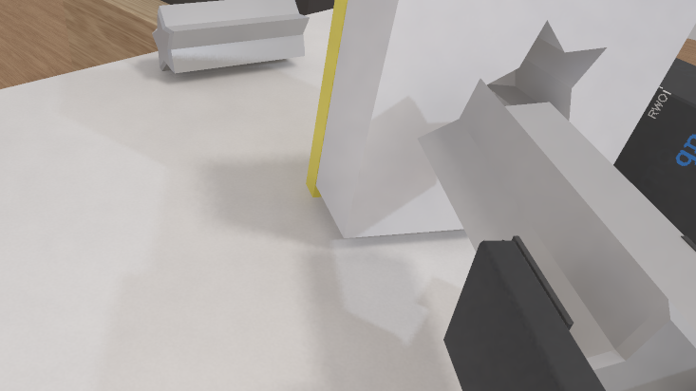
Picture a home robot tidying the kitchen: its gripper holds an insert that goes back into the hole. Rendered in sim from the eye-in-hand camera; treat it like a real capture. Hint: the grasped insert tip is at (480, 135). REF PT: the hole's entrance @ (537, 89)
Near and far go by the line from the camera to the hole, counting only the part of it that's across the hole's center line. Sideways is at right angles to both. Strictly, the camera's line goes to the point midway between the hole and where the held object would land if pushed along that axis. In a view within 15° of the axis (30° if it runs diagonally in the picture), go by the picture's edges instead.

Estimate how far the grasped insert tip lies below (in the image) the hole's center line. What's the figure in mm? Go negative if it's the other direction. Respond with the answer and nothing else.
15.0

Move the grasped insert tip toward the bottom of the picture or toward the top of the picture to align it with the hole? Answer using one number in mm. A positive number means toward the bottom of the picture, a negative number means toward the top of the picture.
-15.0
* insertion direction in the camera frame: [-0.18, -0.65, 0.74]

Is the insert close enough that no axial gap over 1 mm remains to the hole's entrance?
no
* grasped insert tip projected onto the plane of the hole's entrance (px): (458, 115)

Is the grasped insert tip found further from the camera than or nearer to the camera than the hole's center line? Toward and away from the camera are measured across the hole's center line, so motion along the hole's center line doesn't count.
nearer

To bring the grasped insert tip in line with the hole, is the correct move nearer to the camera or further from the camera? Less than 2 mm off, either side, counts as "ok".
further
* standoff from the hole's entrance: 10.3 mm

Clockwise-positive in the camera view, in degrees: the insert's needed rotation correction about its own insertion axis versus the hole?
3°
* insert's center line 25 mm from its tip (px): (524, 197)

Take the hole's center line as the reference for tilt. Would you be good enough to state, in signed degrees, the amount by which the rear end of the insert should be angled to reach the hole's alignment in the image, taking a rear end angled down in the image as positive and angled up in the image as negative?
-6°

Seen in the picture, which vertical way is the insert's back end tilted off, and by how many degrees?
Down, 6°

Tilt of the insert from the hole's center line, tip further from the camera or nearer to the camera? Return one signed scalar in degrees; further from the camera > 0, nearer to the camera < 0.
9

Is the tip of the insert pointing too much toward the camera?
No
